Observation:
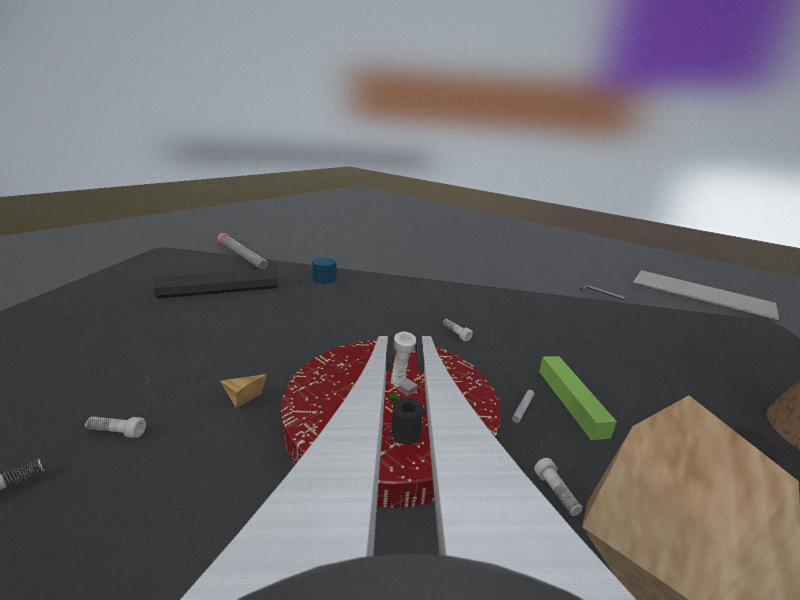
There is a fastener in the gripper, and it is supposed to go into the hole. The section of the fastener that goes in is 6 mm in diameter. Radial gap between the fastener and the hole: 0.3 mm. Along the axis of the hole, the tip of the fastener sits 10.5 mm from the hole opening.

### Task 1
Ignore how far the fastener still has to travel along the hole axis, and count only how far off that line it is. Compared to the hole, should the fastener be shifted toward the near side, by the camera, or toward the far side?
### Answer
Toward the near side, 4 mm.
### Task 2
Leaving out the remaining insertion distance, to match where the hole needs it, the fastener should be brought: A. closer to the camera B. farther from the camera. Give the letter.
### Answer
A
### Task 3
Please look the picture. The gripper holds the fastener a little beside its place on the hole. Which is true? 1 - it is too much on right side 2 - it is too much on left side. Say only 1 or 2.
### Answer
2
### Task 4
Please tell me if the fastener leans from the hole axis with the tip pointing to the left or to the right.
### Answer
left
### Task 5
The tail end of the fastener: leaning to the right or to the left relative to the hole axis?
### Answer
right
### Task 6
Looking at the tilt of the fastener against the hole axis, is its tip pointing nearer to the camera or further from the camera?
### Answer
further
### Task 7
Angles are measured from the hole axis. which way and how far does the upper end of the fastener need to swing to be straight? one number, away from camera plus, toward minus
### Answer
+7°
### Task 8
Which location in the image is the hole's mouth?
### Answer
[408, 407]
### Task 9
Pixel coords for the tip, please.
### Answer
[397, 381]
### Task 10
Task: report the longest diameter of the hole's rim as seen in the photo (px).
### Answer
15 px
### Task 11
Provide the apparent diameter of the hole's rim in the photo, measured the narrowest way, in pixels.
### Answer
10 px
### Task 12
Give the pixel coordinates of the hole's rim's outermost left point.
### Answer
[400, 407]
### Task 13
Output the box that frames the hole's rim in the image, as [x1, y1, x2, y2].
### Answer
[400, 402, 415, 412]
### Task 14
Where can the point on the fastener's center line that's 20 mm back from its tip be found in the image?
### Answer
[404, 346]
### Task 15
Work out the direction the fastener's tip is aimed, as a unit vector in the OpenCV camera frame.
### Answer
[-0.15, 0.84, 0.52]
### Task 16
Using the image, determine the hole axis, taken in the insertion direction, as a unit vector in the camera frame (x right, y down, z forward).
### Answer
[-0.06, 0.91, 0.41]
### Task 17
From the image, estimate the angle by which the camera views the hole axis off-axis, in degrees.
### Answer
50°
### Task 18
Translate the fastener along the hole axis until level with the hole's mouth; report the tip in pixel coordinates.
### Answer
[396, 400]
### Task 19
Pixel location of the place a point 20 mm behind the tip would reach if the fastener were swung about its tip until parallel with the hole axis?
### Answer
[399, 342]
